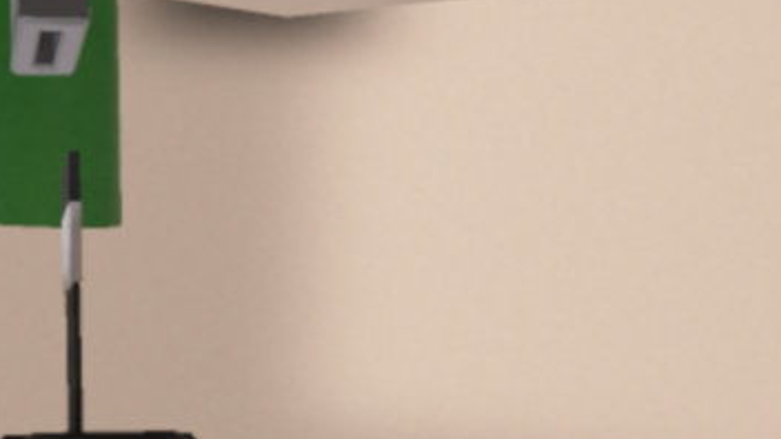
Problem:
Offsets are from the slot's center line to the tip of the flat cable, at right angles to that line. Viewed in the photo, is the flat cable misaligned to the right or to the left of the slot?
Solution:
Right
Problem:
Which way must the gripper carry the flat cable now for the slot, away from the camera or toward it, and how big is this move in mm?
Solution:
Toward the camera, 7 mm.
